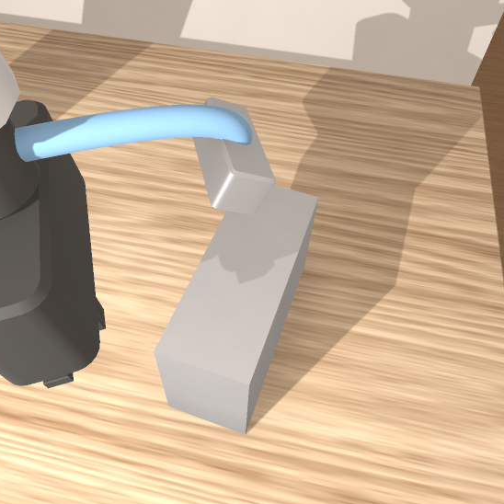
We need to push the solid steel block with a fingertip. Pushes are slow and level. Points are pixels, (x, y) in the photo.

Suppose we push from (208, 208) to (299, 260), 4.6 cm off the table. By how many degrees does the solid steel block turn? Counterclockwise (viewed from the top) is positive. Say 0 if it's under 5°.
-41

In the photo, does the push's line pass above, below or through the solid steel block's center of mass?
Above it

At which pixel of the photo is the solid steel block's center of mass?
(244, 300)
